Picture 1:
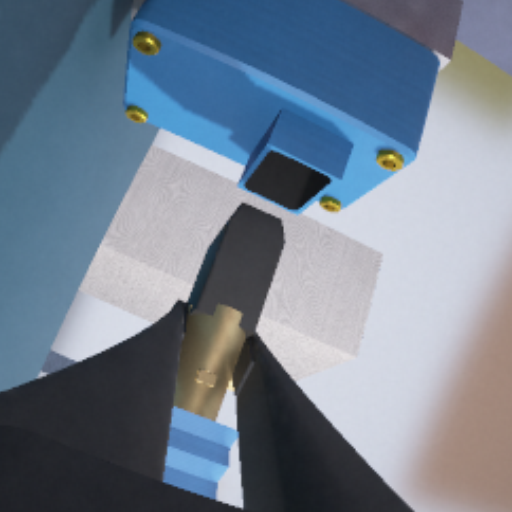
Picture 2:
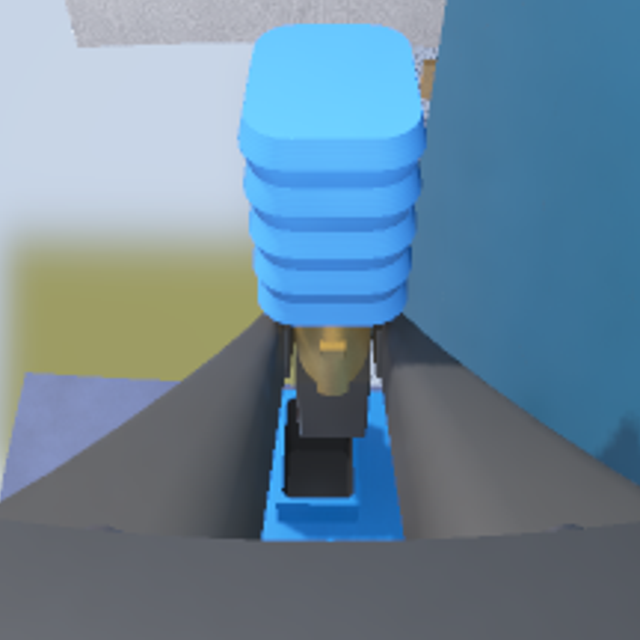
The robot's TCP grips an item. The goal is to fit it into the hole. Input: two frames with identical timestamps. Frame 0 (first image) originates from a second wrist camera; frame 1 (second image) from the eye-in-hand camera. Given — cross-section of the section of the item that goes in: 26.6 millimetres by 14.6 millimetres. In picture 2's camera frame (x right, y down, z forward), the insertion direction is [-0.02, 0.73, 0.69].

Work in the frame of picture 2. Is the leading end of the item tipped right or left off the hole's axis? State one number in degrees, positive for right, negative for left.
1
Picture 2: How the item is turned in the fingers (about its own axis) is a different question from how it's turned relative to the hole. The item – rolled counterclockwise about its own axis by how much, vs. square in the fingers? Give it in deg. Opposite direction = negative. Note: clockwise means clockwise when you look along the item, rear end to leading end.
0
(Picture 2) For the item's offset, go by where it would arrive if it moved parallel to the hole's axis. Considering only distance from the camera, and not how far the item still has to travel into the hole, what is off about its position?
It is too far from the camera
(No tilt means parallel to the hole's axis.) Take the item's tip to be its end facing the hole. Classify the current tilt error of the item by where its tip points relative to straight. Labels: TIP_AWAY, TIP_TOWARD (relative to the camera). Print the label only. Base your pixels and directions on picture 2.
TIP_AWAY
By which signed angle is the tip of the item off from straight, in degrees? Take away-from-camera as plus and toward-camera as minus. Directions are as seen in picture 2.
+5°
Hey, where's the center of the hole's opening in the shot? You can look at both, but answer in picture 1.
(284, 183)
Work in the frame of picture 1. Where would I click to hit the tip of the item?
(251, 224)
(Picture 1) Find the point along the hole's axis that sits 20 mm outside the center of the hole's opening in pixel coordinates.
(257, 251)
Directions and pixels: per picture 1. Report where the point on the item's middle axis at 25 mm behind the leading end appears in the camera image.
(219, 311)
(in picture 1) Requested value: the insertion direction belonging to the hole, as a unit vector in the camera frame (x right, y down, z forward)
[0.38, -0.90, 0.21]
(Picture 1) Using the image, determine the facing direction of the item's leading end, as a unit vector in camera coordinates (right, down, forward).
[0.34, -0.90, 0.29]
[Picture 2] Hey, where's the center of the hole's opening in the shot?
(318, 446)
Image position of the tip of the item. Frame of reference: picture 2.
(332, 399)
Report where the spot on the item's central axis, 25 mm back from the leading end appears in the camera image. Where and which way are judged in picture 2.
(332, 339)
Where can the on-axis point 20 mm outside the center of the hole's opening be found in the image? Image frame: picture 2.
(319, 400)
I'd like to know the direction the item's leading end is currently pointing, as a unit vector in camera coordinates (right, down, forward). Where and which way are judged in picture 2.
[0.00, 0.67, 0.75]
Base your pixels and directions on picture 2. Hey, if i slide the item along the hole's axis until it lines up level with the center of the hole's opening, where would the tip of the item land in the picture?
(331, 427)
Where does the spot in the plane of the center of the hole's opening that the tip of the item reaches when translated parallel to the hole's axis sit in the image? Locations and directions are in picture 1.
(267, 185)
